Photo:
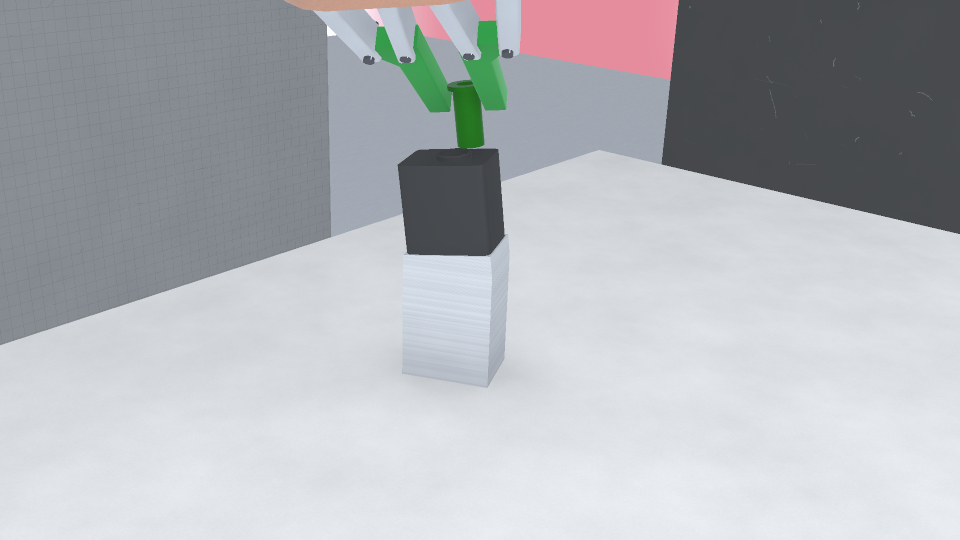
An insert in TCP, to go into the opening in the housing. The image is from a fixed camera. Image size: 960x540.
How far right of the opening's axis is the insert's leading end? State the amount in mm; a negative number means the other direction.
7.9
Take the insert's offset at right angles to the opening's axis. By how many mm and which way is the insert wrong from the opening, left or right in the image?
7.9 mm right
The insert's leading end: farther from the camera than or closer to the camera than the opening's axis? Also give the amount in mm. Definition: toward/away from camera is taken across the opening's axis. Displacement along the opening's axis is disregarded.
farther, 9.8 mm
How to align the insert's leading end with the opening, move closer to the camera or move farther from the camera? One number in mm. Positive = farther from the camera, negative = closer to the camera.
-9.8
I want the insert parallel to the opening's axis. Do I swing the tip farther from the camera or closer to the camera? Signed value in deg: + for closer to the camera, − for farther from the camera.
1
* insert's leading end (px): (471, 144)
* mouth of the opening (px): (453, 152)
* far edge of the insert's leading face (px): (470, 141)
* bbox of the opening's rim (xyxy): [438, 148, 468, 156]
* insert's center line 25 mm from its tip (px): (466, 88)
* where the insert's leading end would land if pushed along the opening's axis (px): (471, 145)
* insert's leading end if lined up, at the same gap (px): (453, 151)
